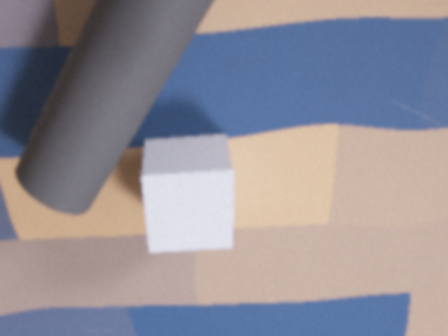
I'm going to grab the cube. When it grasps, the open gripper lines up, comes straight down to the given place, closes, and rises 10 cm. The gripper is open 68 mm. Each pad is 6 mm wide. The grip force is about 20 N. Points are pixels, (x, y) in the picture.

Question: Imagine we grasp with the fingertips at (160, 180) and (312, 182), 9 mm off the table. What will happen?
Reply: A finger hits the cube on the way in.
